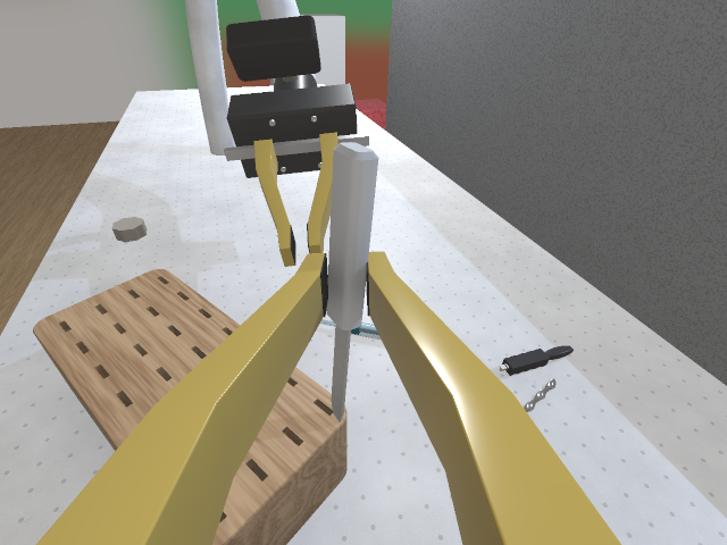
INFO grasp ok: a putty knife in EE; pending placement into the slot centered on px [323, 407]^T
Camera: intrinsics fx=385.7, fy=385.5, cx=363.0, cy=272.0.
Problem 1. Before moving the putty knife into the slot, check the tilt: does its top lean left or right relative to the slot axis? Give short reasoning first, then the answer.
Tip at (336, 417)
50 mm back along its center line: (342, 341)
If it were straight, that would be at (334, 348)
The difference has a component of 8.1 px right
At about 2.33 px/mm, that's 8.1 / 2.33 = 3.5 mm
Its top leans asin(3.5 / 50) = 4° that way, so its tip points left
Answer: right

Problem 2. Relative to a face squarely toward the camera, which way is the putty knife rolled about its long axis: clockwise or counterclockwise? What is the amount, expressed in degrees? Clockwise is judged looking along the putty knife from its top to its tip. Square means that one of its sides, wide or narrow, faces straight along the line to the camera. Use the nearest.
counterclockwise, 33 degrees

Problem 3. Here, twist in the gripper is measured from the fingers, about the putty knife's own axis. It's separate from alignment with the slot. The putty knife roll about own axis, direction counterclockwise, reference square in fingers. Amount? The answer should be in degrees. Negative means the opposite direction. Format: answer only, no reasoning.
+32

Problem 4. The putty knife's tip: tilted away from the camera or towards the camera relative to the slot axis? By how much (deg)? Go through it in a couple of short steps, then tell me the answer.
If it were straight, the putty knife would be seen about 33° from end-on
It's seen about 38° from end-on
Its top leans 38 - 33 = 5° away from the camera, so its tip points towards the camera
Answer: towards, 5 degrees

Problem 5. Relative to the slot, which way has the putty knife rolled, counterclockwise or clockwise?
clockwise

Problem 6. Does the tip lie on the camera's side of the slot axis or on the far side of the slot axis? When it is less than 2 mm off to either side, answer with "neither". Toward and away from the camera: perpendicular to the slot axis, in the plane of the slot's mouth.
camera's side

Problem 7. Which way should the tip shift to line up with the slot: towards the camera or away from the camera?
away

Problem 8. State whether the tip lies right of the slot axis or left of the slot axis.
right
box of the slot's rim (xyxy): [313, 398, 334, 416]
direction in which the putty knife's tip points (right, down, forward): [-0.08, 0.85, 0.51]
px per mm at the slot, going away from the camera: 1.7

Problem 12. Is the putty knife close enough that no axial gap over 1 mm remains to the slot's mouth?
yes
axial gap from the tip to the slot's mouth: 0.3 mm
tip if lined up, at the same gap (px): (323, 406)
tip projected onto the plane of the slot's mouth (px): (336, 417)
